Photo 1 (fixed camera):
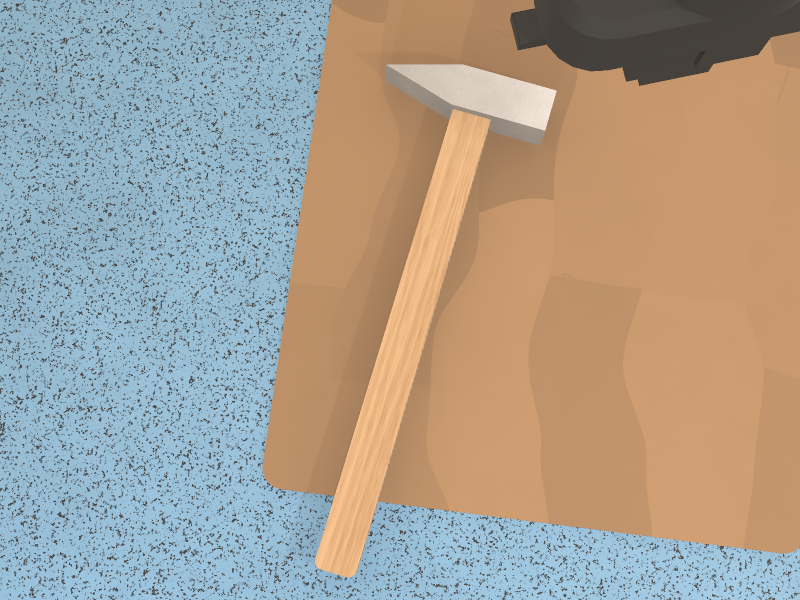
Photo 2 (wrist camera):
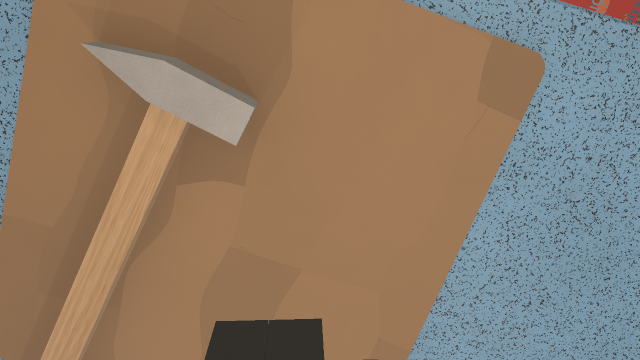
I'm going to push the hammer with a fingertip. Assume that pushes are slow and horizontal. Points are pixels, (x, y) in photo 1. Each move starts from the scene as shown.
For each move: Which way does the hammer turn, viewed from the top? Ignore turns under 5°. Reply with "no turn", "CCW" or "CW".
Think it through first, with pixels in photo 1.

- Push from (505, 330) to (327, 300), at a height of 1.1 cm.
Center of mass: (471, 135)
Looking along the push, its line passes 9.6 cm left of the center of mass.
Pushing on the left turns it clockwise.
Answer: CW

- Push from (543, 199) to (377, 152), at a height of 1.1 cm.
Center of mass: (471, 135)
Looking along the push, its line passes 2.3 cm left of the center of mass.
Pushing on the left turns it clockwise.
Answer: CW
